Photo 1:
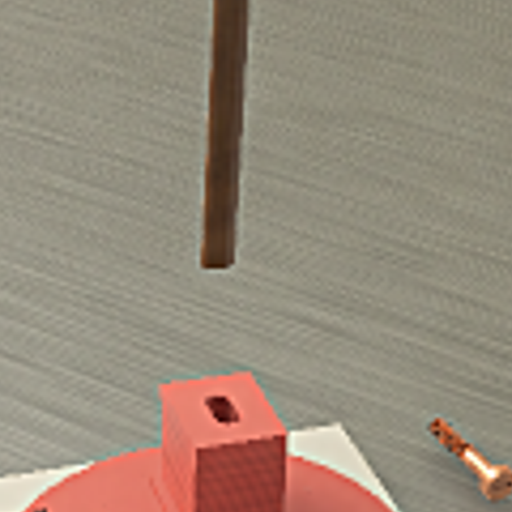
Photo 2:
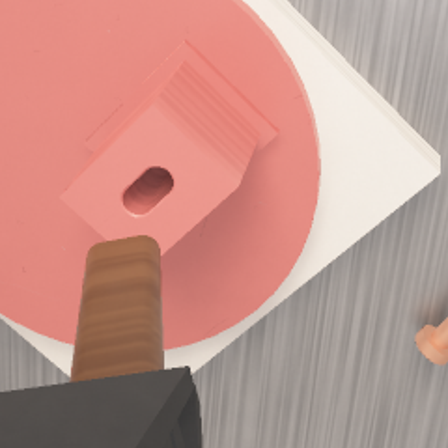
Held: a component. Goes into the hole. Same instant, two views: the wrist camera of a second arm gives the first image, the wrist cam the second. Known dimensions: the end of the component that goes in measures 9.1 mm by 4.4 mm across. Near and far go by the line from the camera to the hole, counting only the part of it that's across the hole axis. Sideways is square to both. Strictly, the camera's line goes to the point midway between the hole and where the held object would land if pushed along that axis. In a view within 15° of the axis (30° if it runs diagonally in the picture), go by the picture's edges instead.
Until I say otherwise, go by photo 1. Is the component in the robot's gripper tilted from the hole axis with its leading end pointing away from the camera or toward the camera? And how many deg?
16° toward
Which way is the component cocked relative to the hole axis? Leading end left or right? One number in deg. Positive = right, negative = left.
-2
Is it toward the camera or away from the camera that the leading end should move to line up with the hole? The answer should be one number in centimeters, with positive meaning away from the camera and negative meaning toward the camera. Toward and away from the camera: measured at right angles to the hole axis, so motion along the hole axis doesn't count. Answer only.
-0.54
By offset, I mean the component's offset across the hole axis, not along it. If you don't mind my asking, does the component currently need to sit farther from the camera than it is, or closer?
closer
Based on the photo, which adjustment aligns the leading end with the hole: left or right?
Right
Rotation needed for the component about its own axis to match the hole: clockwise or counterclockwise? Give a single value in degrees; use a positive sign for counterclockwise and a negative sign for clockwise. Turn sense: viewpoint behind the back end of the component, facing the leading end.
37
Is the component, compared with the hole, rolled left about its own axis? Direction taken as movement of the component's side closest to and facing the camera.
Yes
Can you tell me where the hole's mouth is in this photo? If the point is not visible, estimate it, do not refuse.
(223, 408)
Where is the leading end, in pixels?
(217, 264)
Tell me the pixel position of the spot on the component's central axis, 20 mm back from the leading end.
(224, 147)
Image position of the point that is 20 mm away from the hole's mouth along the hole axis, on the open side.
(226, 311)
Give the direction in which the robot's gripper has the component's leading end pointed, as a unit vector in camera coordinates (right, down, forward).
[-0.10, 0.94, 0.33]
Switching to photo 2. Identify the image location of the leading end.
(123, 255)
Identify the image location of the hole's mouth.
(147, 192)
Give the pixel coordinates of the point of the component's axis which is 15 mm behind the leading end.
(120, 308)
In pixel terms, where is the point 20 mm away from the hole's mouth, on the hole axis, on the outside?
(108, 256)
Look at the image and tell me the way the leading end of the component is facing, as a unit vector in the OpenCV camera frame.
[-0.11, -0.35, 0.93]
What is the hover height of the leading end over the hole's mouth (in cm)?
2.62
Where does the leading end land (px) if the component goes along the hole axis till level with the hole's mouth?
(172, 169)
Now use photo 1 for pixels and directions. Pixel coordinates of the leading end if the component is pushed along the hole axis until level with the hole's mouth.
(214, 392)
